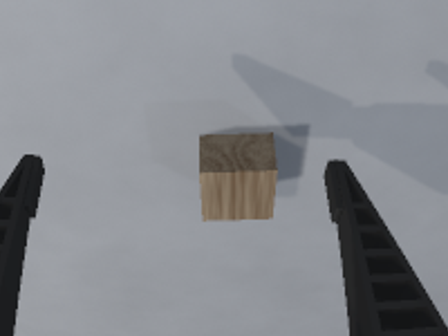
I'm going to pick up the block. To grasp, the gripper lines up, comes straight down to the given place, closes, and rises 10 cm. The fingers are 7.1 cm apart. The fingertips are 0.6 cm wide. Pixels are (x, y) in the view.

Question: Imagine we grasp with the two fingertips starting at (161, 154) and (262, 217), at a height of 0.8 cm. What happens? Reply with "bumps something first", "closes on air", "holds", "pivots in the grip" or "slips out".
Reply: slips out
